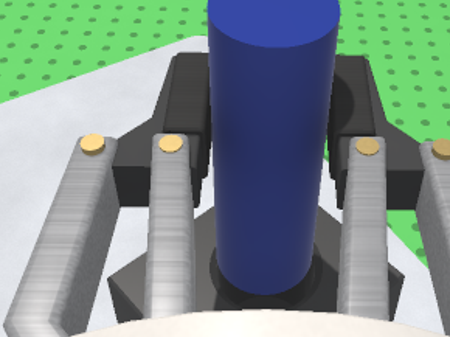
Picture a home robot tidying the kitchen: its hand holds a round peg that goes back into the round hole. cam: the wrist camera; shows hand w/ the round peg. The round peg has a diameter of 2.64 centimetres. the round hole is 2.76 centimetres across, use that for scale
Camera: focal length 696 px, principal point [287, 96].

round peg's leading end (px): [264, 252]
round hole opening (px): [266, 264]
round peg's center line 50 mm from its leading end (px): [269, 122]
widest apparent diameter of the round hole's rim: 99 px
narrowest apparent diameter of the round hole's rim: 83 px
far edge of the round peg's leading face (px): [265, 214]
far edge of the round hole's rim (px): [267, 225]
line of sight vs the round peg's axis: 35°
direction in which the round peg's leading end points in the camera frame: [-0.04, 0.74, 0.67]
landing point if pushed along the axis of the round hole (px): [264, 261]
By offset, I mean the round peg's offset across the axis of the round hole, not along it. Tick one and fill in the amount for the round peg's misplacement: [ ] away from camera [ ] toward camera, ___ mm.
Away from camera, 1.0 mm
